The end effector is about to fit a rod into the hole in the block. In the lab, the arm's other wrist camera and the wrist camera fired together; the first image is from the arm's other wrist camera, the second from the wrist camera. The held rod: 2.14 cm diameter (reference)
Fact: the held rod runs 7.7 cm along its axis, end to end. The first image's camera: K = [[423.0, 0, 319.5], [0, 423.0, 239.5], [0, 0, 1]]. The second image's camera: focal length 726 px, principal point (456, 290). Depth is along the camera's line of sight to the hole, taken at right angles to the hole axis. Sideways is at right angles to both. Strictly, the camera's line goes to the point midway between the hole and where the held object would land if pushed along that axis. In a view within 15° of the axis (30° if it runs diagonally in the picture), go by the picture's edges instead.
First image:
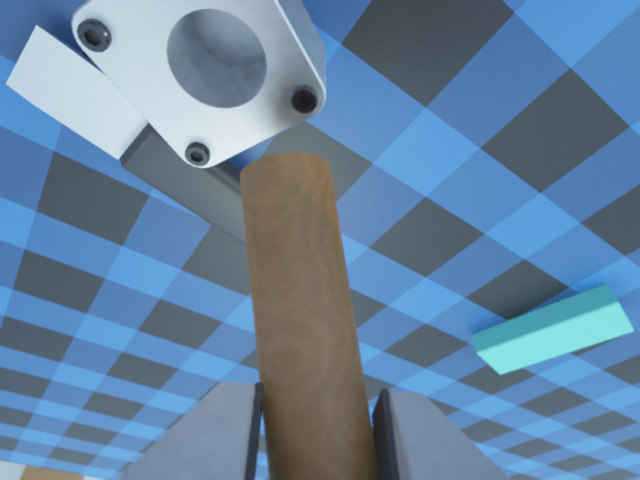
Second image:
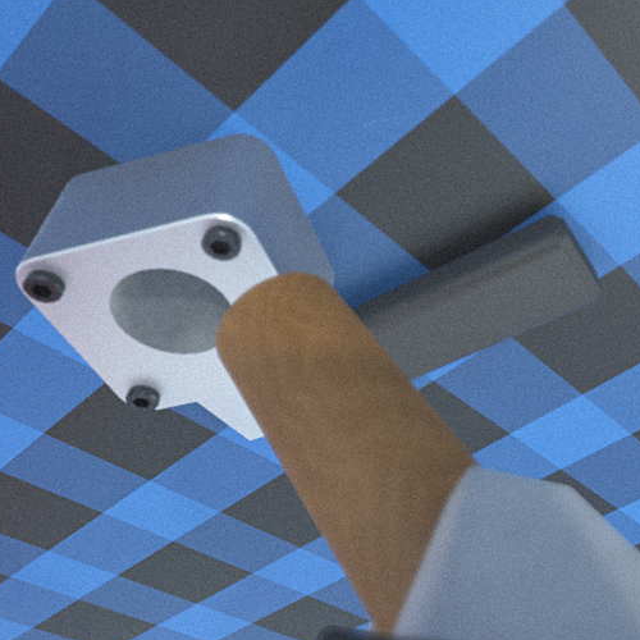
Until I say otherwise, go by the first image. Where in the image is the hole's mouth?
(217, 62)

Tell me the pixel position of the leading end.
(285, 174)

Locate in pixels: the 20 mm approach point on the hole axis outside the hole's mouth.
(198, 104)

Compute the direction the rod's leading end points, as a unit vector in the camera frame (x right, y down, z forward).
[-0.14, -0.95, 0.26]

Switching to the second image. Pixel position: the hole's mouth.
(173, 313)

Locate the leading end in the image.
(280, 327)

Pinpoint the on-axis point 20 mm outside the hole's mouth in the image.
(144, 397)

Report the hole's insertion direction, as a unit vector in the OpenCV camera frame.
[-0.05, -0.68, 0.73]

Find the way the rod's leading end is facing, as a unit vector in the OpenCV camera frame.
[-0.56, -0.55, 0.62]

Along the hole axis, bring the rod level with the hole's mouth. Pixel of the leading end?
(291, 269)

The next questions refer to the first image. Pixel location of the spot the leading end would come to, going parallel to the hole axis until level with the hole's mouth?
(289, 141)

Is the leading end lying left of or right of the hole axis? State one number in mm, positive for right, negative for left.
21

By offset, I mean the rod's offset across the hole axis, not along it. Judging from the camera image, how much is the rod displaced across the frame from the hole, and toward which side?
21 mm toward the right

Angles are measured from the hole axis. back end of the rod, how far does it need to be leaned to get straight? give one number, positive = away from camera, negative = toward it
-26°

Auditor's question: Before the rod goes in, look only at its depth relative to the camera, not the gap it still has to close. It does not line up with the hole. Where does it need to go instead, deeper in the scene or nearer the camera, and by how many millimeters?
Nearer the camera, 14 mm

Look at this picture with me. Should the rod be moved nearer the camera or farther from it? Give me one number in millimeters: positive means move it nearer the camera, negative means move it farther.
+14 mm

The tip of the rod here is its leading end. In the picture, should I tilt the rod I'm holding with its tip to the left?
No
